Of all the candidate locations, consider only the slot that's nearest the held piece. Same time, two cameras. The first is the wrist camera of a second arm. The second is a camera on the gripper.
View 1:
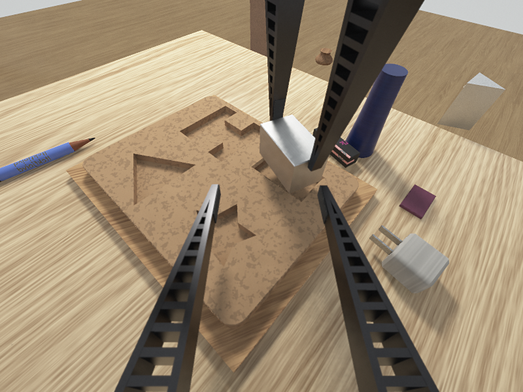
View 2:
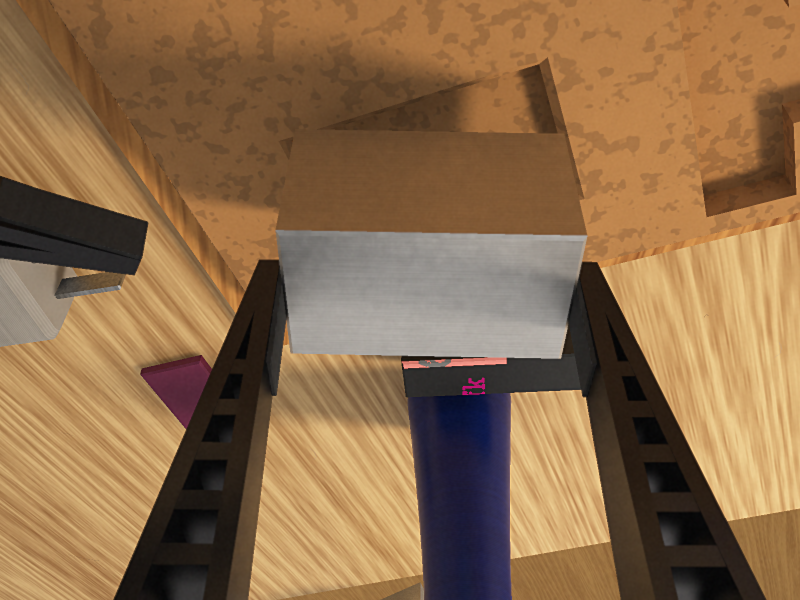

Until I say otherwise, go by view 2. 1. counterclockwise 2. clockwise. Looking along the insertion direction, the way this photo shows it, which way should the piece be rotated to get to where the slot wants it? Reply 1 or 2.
1
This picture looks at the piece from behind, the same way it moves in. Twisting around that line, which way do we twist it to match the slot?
Counterclockwise.
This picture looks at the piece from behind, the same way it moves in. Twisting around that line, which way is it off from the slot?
Clockwise.
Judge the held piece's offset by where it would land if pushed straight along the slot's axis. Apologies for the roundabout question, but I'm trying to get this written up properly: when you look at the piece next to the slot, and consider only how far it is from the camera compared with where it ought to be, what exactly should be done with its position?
Move it farther from the camera
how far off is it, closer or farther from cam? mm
closer, 1.6 mm
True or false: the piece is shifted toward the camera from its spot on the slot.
True
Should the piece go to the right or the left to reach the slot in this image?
The right
